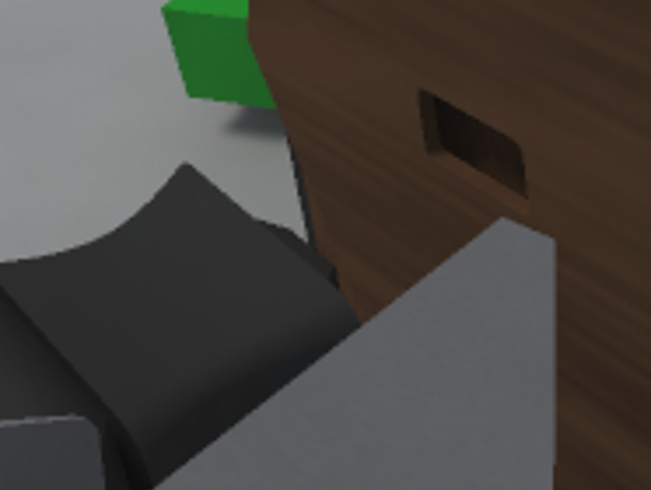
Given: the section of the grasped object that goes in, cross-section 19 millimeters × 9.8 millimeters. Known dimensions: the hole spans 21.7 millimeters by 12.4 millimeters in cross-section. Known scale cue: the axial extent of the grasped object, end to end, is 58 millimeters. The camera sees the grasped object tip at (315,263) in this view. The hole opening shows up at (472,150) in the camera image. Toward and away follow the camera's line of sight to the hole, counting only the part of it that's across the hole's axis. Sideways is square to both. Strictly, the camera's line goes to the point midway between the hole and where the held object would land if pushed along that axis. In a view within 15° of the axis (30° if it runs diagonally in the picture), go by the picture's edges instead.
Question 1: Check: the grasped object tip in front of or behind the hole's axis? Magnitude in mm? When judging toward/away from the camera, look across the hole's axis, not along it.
Behind, 2.3 mm
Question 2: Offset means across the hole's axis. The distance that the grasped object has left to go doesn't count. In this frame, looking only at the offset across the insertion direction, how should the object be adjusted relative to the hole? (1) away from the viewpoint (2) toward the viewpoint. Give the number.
2
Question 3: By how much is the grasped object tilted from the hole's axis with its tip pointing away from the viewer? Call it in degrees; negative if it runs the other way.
-2
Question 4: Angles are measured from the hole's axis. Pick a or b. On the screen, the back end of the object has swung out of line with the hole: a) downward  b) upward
b
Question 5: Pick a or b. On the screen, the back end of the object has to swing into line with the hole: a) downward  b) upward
a
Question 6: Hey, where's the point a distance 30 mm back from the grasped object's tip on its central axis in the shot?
(90,394)
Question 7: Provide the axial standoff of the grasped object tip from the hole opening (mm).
25.9 mm
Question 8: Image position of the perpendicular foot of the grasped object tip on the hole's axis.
(314,248)
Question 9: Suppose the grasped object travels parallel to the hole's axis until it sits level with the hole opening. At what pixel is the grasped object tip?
(471,165)
